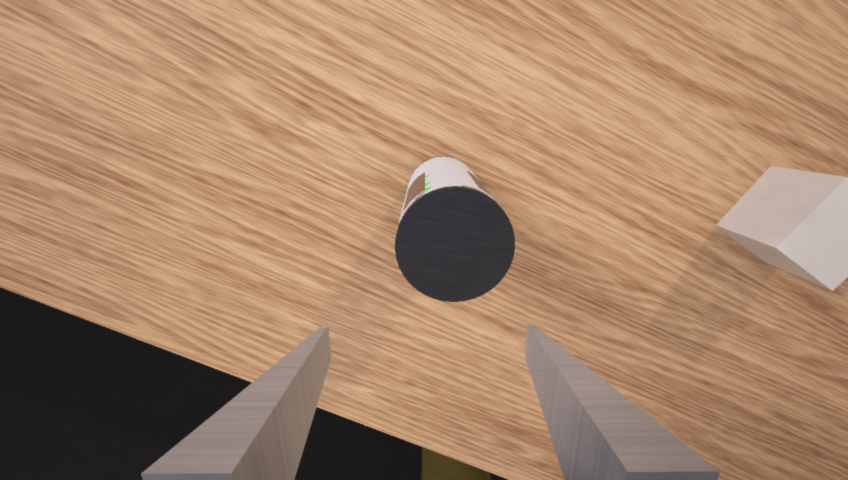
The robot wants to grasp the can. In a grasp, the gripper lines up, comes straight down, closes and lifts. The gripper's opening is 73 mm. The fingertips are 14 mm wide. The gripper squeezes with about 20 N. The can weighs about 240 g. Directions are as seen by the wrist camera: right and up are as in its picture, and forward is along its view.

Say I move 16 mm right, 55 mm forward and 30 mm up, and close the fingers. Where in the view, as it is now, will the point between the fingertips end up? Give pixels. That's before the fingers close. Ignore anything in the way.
(457, 255)

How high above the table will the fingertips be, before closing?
108 mm

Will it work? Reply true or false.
true
